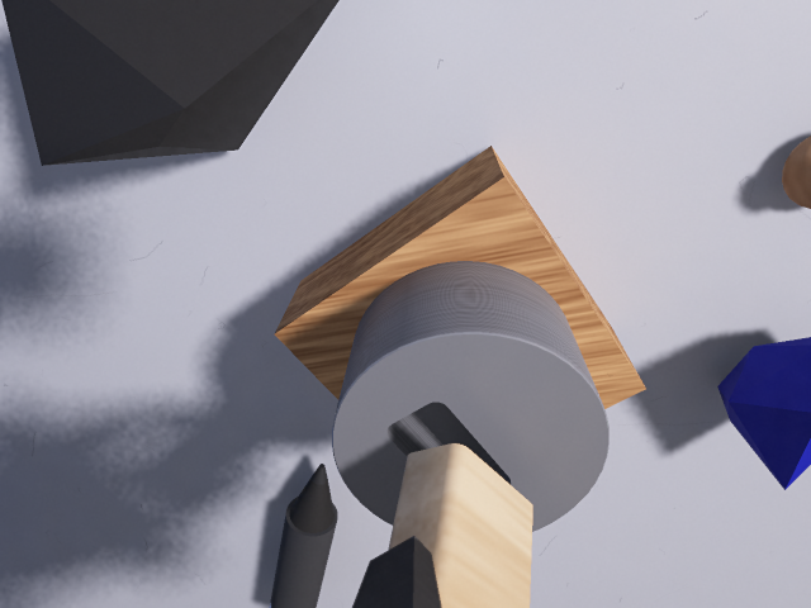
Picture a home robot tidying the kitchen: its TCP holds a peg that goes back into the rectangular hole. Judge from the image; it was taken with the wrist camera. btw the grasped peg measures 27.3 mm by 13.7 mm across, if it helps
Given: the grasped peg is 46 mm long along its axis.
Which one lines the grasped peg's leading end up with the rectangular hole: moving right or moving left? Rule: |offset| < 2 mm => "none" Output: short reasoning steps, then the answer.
Tip at (471, 482), rectangular hole at (450, 458)
Gap along the axis ≈ 5.2 mm
Pushed straight in, it lands at (470, 463)
Its miss has a component of 19.7 px right
Scale that way ≈ 4.89 px/mm
Offset = 19.7 / 4.89 = 4.0 mm
=> Left

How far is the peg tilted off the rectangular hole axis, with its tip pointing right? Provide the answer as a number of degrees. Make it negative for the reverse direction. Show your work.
Tip at (471, 482)
20 mm back along its center line: (459, 590)
If it were straight, that would be at (478, 573)
The difference has a component of 20.1 px left
At about 5.94 px/mm, that's 20.1 / 5.94 = 3.4 mm
Its back end leans asin(3.4 / 20) = 10° that way, so its tip points right
=> 10

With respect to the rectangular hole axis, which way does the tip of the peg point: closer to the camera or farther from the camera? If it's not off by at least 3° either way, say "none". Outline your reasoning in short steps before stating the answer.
If it were straight, the peg would be seen about 46° from end-on
It's seen about 64° from end-on
Its back end leans 64 - 46 = 18° farther from the camera, so its tip points closer to the camera
=> Closer

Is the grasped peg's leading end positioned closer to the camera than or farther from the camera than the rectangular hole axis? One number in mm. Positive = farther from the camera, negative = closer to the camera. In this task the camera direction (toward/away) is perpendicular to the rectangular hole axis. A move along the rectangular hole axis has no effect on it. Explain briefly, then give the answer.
Tip at (471, 482), rectangular hole at (450, 458)
Gap along the axis ≈ 5.2 mm
Pushed straight in, it lands at (470, 463)
Its miss has a component of 5.8 px farther from the camera
Scale that way ≈ 3.66 px/mm
Offset = 5.8 / 3.66 = 1.6 mm
=> 1.6
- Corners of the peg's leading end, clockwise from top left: (402, 454), (460, 441), (537, 508), (480, 516)
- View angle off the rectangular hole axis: 44°
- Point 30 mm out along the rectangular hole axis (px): (454, 594)
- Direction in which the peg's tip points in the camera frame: [0.19, -0.71, 0.68]
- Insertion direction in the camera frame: [0.05, -0.47, 0.88]
